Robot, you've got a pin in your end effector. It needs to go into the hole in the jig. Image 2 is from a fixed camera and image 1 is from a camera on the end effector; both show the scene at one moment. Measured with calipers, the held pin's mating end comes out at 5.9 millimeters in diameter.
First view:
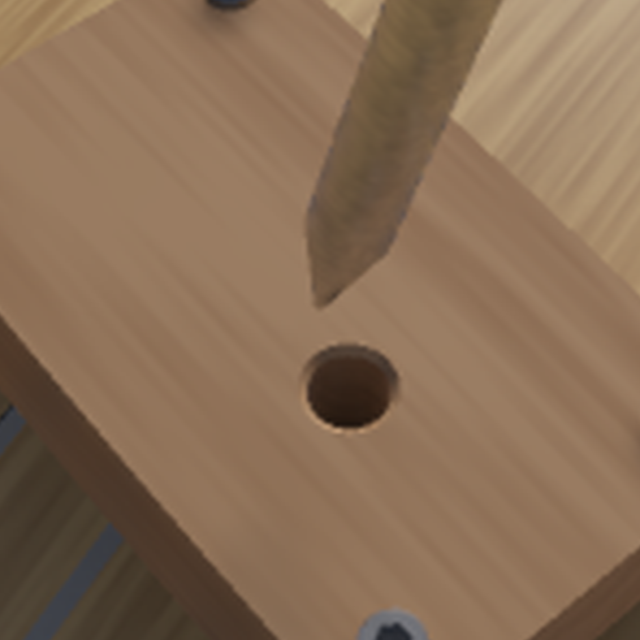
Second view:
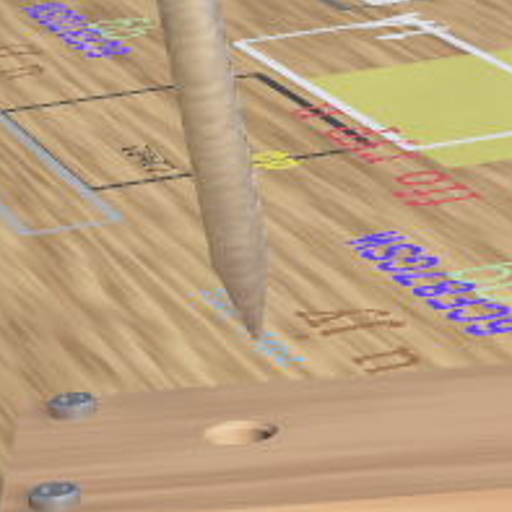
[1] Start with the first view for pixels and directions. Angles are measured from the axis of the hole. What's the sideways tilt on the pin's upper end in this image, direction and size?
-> Right, 11.1°
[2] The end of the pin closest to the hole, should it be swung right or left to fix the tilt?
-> It should be swung right.
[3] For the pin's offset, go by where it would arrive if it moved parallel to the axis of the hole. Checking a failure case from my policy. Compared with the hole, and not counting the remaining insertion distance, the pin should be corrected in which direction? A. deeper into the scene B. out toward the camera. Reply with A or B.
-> B
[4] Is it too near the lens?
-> No
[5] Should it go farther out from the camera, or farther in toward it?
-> Farther in toward the camera, 1.2 mm.
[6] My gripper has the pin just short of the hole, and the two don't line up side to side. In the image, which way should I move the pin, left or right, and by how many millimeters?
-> Right, 2.4 mm
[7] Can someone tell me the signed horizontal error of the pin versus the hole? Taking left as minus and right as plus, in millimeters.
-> -2.4 mm
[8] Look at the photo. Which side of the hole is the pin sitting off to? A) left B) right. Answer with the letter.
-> A
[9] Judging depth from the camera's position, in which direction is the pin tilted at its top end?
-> Away from the camera's position
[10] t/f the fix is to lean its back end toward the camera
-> true
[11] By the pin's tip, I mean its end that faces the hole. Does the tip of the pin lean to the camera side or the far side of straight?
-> It leans to the camera side, by 2.1°.
